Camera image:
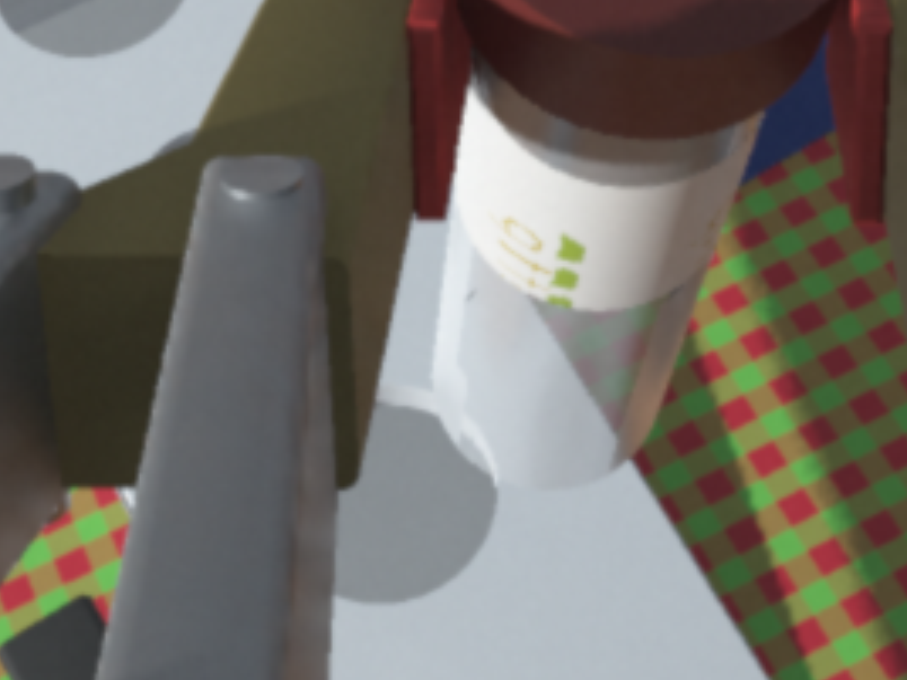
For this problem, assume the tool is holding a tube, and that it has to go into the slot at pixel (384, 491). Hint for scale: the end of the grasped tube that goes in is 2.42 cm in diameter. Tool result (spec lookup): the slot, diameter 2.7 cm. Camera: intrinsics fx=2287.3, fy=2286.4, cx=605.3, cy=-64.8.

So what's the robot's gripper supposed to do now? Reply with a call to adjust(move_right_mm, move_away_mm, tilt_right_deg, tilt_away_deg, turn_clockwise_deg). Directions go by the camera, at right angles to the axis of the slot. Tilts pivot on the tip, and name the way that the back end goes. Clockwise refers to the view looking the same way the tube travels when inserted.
adjust(-19.1, 3.0, -5, 1, 0)
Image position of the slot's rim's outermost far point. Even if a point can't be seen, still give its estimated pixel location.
(376, 385)
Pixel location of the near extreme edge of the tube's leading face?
(557, 481)
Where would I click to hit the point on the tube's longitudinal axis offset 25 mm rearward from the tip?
(568, 285)
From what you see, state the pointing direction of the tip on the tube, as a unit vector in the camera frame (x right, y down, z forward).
[-0.11, 0.54, 0.84]
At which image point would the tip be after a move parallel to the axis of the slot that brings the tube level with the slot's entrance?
(547, 497)
